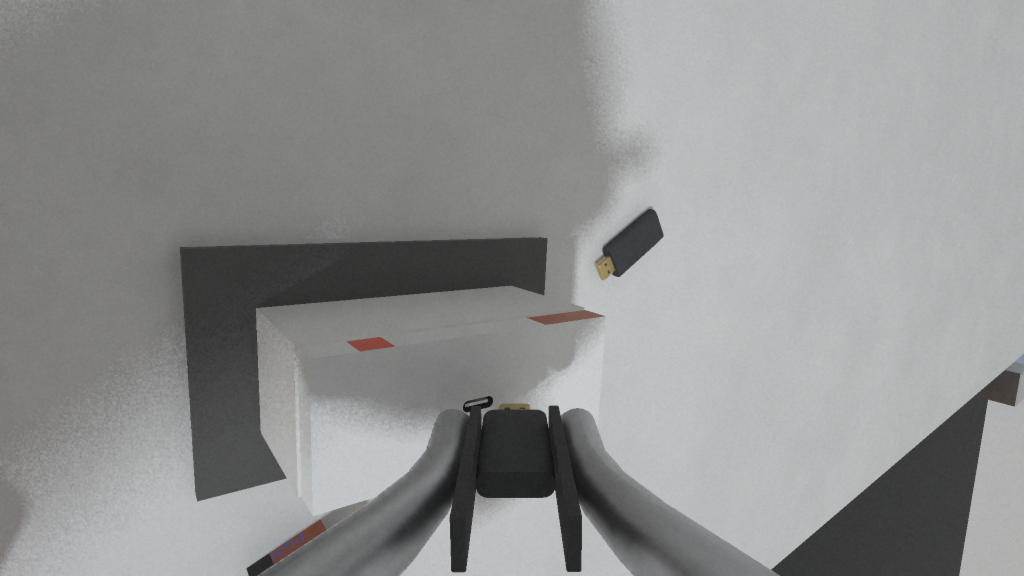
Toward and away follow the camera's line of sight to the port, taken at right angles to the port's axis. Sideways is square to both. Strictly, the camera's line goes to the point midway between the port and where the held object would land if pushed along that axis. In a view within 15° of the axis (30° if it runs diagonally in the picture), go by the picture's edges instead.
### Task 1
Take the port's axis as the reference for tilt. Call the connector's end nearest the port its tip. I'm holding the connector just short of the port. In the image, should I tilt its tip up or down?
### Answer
Down
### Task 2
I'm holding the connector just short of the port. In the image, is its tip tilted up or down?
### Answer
Up
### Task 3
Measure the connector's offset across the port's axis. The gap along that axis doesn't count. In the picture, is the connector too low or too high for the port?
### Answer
It's too high in the picture.
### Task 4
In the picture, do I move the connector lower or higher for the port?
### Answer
Move it lower in the picture.
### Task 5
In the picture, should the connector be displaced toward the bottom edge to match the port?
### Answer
Yes
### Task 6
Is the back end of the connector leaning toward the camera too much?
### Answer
Yes
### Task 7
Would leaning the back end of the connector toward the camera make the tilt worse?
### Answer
Yes
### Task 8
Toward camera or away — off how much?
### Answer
7 mm away from the camera.
